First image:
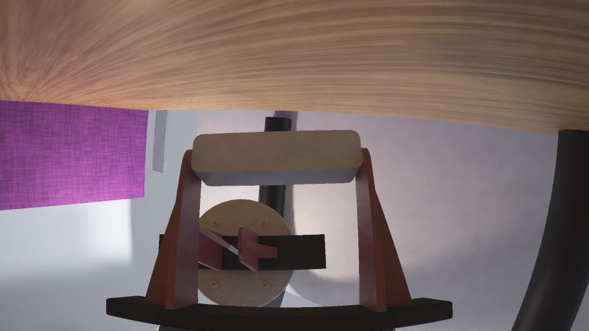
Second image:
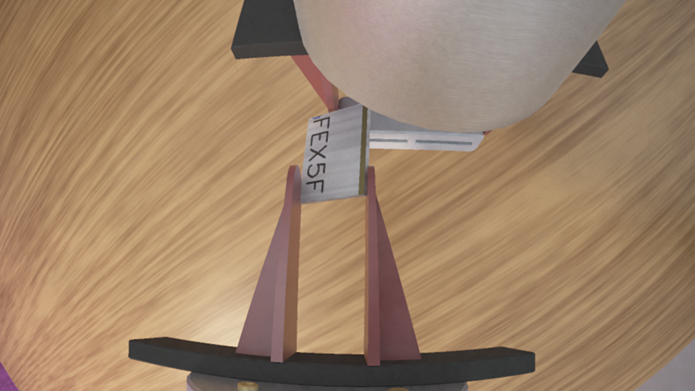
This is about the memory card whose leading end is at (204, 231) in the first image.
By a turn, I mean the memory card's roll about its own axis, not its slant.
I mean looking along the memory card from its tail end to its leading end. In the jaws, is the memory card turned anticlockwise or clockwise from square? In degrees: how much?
30 degrees anticlockwise

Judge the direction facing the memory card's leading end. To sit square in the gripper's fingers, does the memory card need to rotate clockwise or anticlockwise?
anticlockwise

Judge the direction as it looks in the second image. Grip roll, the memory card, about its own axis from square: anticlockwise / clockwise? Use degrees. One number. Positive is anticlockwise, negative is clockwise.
+30

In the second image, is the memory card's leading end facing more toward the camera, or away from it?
away
